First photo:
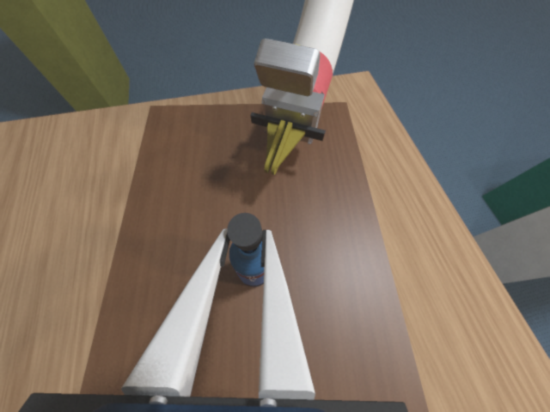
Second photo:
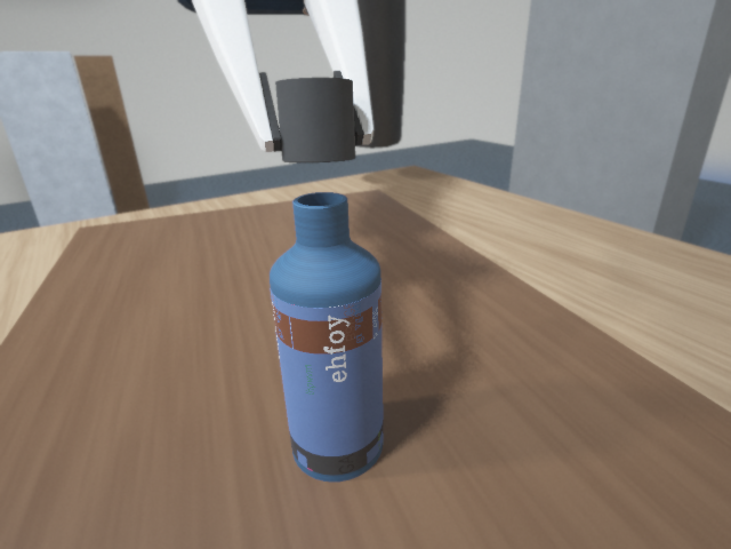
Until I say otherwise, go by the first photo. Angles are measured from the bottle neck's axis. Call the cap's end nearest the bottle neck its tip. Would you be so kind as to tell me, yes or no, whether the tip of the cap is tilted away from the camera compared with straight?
Yes
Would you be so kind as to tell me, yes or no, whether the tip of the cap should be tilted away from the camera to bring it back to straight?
No
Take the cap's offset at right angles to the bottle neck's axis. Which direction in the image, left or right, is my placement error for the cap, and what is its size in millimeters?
Right, 0.7 mm
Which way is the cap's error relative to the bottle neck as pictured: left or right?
Right
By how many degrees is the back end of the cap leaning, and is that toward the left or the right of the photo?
3.7°, toward the left.
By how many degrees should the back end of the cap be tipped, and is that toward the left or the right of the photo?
3.7°, toward the right.
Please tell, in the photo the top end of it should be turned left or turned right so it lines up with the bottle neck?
right
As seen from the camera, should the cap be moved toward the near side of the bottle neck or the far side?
near
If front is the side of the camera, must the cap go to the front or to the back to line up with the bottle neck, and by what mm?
To the front, 2.8 mm.
